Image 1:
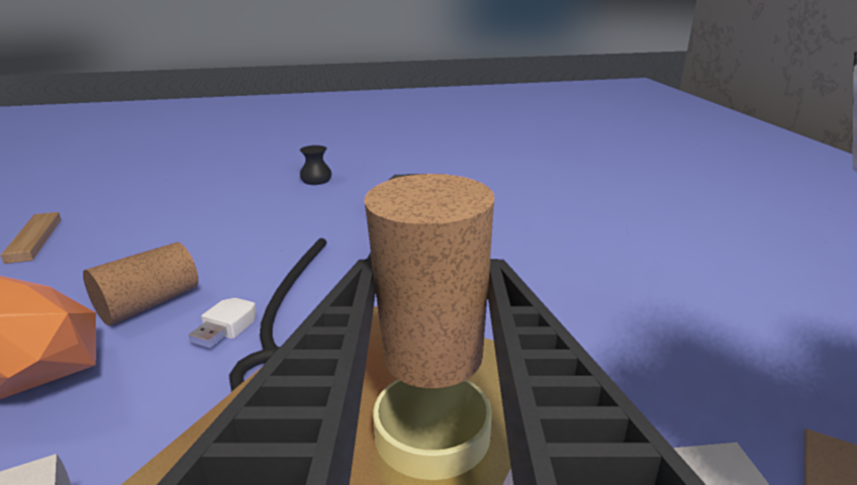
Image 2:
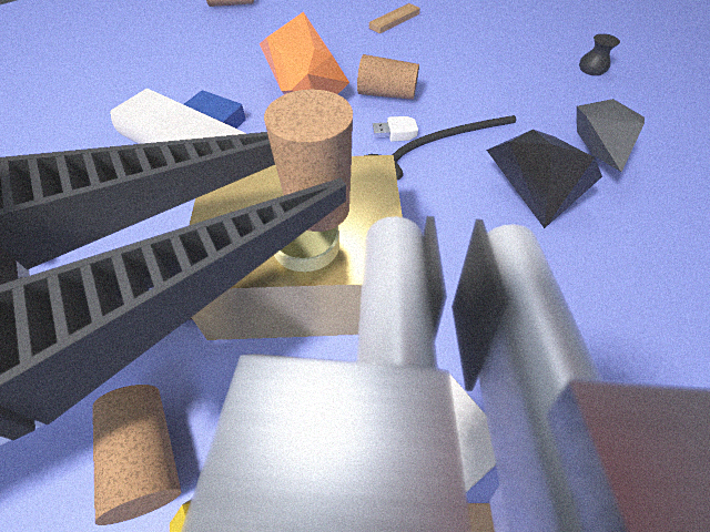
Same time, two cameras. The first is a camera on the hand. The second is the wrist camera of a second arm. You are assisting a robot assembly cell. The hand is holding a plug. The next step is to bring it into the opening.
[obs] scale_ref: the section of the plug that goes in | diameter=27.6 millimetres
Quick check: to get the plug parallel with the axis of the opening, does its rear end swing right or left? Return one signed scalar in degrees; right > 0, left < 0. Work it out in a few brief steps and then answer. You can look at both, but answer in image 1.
Tip at (433, 354)
30 mm back along its center line: (430, 253)
If it were straight, that would be at (433, 253)
The difference has a component of 2.9 px left
At about 4.22 px/mm, that's 2.9 / 4.22 = 0.7 mm
Its rear end leans asin(0.7 / 30) = 1° that way, so its tip points right
Answer: 1
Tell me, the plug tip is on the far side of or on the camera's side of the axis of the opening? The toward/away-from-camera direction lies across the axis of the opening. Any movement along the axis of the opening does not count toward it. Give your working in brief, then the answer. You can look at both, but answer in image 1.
Image 1: tip at (433, 354), opening at (432, 408)
Image 2: tip at (318, 208), opening at (304, 232)
Let g be the gap along the axis, d the offset away from image 1's camera, and s the offset to the right in image 1
s ≈ 0.2 mm
In image 1 it looks 13.5 mm out along the axis: 0.73 g + 0.68 d = 13.5
In image 2 it looks 7.4 mm across the axis (right is positive): 0.95 d + 0.32 s = 7.4
Solving: g = 11.3 mm, d = 7.7 mm
Answer: Far side
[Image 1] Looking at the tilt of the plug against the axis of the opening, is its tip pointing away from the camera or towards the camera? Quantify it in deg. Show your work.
If it were straight, the plug would be seen about 52° from end-on
It's seen about 52° from end-on
Its rear end leans 52 - 52 = 0°
Answer: 0°
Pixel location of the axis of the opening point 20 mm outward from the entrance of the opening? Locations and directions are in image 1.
(432, 345)
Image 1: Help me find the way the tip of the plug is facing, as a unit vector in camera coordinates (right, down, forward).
[0.02, 0.89, 0.46]
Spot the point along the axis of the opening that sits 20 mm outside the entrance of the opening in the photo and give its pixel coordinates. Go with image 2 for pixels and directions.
(299, 199)
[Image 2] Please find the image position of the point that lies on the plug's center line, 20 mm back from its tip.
(314, 171)
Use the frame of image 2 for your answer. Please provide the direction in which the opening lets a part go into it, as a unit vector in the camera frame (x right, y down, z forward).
[-0.01, 0.57, 0.82]
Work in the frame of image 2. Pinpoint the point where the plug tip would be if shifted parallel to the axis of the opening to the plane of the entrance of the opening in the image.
(320, 225)
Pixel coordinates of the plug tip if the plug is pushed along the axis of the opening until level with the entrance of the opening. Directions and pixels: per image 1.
(433, 388)
